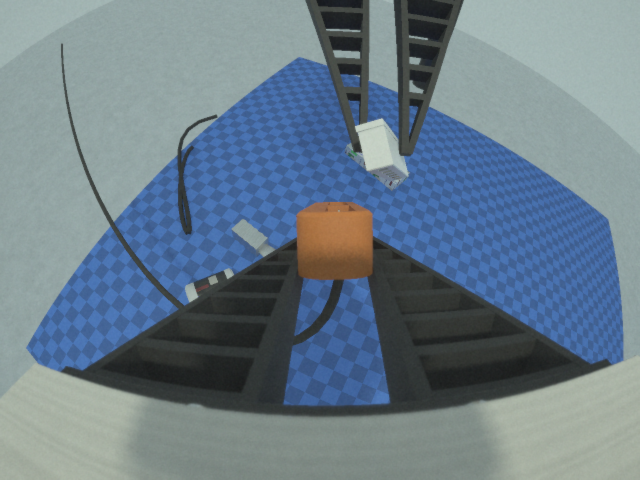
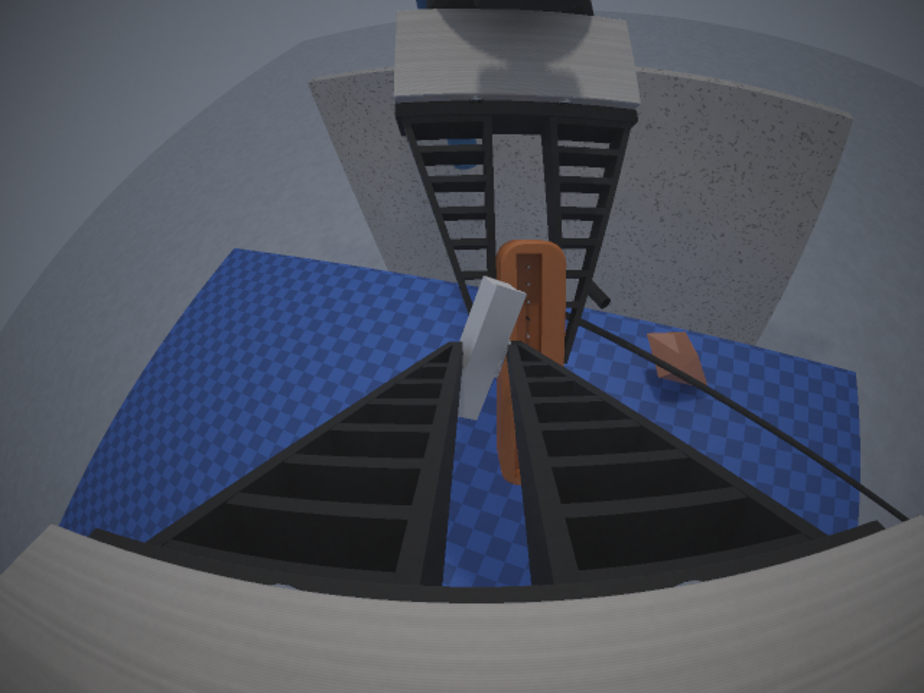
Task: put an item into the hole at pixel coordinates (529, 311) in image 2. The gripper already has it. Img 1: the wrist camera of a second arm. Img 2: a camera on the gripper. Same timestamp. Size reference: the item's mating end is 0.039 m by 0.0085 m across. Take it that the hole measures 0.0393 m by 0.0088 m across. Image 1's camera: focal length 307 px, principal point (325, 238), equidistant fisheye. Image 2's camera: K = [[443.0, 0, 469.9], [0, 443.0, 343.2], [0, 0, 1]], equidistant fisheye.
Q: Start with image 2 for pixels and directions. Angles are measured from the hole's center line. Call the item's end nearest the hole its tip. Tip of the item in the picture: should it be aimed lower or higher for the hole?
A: lower
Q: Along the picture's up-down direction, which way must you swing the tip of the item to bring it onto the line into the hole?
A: Downward
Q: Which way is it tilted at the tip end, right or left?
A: left
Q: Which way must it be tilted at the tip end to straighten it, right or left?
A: right
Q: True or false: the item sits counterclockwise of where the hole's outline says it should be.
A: False.
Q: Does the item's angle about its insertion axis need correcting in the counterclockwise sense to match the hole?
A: Yes.
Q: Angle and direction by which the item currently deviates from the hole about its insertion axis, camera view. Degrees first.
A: 20.3° clockwise
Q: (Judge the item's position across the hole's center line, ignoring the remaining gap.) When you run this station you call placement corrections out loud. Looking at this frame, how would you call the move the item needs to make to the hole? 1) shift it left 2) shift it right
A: 2
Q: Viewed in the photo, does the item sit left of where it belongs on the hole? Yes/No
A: Yes
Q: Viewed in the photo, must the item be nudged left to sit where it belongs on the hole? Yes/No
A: No
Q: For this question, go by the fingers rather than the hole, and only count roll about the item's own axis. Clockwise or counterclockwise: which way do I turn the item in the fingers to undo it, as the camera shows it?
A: counterclockwise
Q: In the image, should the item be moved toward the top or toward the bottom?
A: Top
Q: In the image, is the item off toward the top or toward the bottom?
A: Bottom
